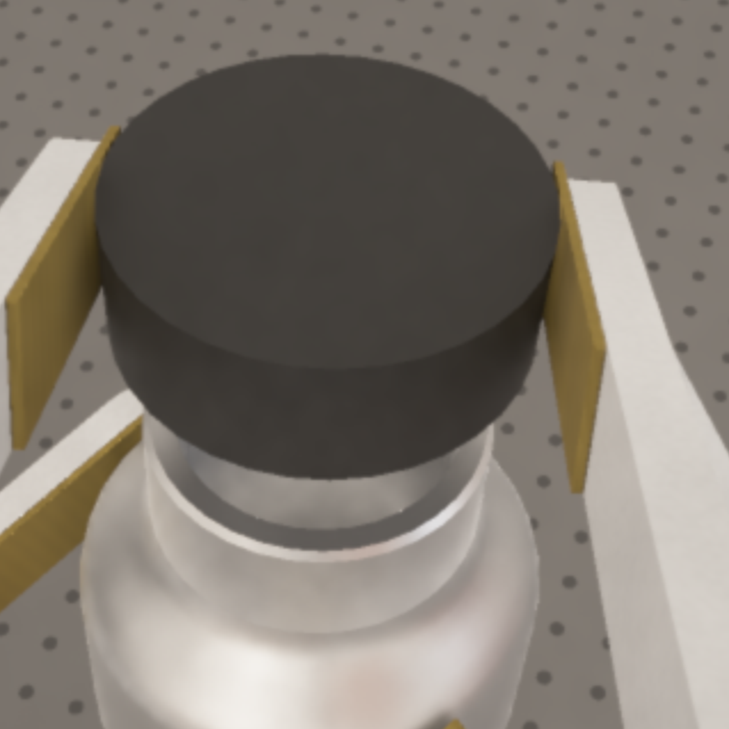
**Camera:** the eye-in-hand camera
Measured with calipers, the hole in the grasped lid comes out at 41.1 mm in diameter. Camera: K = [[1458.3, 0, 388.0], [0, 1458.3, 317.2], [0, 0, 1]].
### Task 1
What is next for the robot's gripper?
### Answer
It's lined up and straight, so push it straight on.
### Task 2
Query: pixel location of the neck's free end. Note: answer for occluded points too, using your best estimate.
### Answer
(319, 410)
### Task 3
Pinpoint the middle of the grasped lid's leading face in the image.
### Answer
(324, 309)
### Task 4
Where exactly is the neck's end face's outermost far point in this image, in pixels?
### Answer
(326, 290)
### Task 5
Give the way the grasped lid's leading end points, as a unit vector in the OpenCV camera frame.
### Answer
[-0.06, 0.69, 0.73]
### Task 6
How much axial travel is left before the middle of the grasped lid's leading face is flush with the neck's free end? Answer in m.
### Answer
0.0166 m
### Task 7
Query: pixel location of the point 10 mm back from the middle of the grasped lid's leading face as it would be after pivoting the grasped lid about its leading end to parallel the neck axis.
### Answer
(328, 241)
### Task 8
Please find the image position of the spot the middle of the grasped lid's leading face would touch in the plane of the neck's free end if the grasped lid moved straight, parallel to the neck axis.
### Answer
(319, 410)
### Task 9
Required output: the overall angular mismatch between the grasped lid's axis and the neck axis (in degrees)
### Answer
0.3
